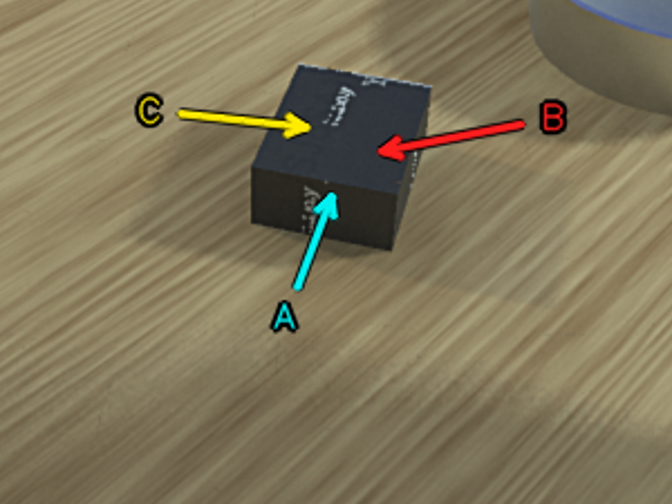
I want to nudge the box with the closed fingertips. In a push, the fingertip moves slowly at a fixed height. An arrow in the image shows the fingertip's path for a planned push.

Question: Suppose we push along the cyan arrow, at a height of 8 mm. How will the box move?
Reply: It slides along with almost no turn.
